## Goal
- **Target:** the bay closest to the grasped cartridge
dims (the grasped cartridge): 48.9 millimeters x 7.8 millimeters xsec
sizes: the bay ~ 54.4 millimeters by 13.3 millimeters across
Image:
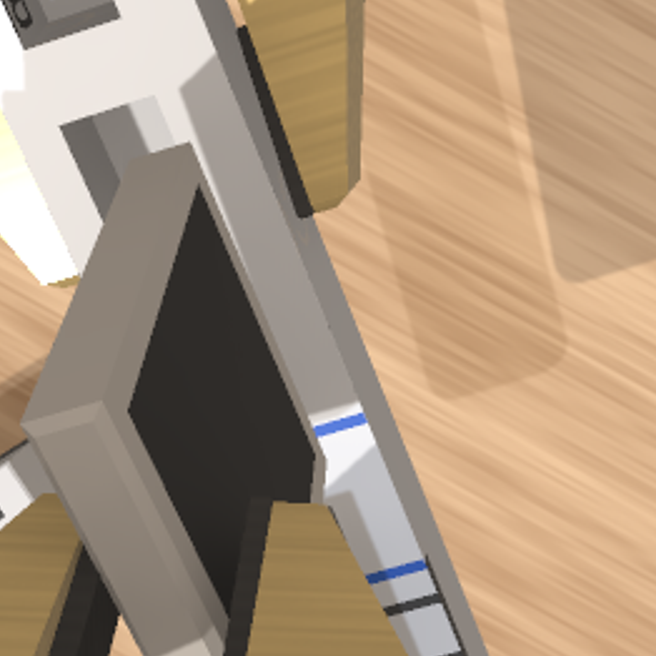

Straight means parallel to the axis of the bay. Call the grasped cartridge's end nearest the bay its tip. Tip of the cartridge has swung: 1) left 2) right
1

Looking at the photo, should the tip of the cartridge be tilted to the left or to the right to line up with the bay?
To the right.

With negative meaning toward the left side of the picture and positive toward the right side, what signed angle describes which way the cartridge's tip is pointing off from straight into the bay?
-2°

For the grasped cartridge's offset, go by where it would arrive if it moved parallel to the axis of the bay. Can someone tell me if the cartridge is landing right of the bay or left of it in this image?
It's landing right of it.

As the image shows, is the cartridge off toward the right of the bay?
Yes

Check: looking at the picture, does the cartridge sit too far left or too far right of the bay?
Too far right

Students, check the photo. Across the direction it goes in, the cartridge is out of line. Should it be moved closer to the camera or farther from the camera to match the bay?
Farther

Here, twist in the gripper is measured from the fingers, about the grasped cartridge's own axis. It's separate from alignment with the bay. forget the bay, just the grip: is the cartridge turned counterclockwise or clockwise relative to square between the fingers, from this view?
counterclockwise

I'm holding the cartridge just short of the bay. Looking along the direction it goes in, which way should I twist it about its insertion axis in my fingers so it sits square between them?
Clockwise

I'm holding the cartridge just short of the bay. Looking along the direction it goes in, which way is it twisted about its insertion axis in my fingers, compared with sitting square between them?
Counterclockwise

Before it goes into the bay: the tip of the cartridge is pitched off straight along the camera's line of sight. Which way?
Toward the lens
